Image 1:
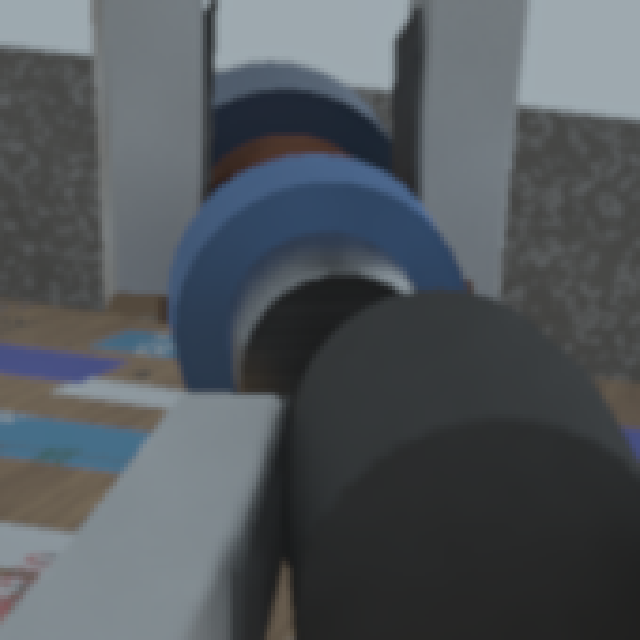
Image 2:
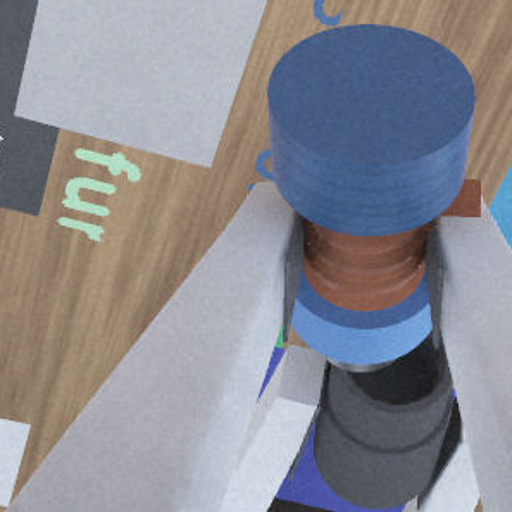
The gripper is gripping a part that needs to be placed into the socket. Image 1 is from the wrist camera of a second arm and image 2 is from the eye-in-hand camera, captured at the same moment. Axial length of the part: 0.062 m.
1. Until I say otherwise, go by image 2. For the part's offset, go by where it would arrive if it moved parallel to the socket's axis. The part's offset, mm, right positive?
-7 mm
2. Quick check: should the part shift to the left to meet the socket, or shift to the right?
It should shift to the right.
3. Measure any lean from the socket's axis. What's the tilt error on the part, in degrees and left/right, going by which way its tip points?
4° right
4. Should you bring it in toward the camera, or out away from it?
Out away from it
